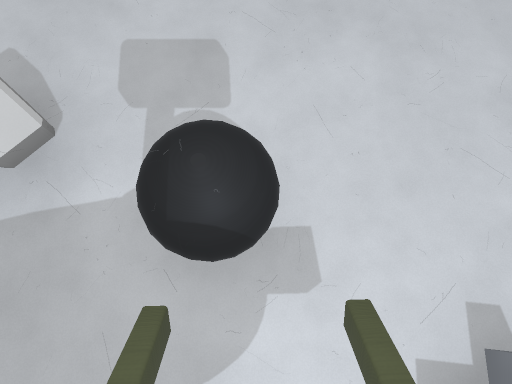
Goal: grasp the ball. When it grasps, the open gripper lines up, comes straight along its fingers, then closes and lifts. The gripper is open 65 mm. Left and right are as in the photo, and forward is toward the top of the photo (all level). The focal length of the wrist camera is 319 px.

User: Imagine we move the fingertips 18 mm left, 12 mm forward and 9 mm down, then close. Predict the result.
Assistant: The fingers miss it, and close on air.

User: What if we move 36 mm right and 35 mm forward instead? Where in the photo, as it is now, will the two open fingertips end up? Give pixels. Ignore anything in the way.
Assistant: (264, 226) and (422, 221)

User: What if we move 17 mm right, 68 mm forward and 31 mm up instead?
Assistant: (212, 115) and (395, 110)

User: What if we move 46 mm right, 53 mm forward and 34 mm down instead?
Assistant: (281, 209) and (403, 205)
